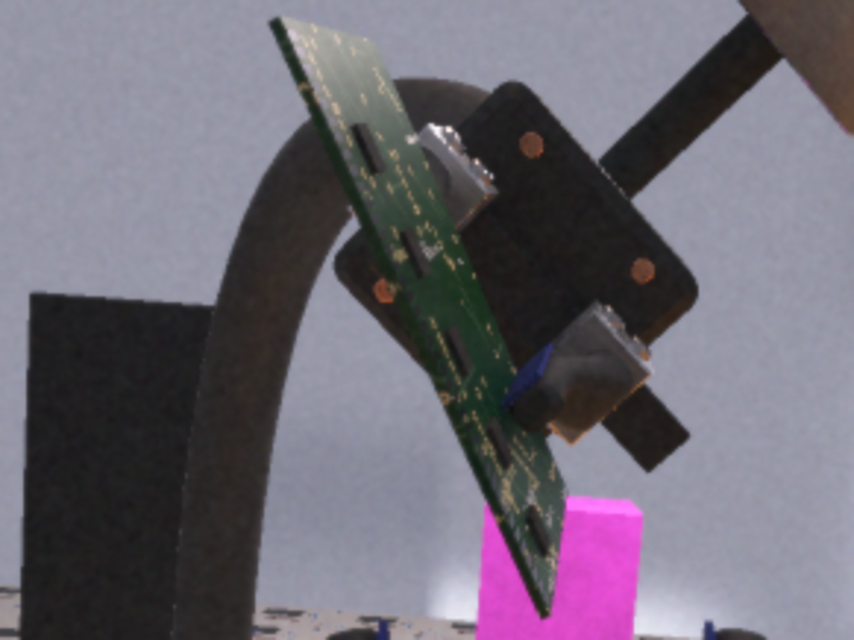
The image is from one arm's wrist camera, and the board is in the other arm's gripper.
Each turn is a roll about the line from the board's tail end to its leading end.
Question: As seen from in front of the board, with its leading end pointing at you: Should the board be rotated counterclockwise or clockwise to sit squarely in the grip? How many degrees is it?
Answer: Counterclockwise, 21°
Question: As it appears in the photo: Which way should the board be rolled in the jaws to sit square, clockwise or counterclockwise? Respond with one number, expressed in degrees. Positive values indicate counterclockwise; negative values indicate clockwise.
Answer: 21
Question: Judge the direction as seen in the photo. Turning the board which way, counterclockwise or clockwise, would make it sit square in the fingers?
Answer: Counterclockwise
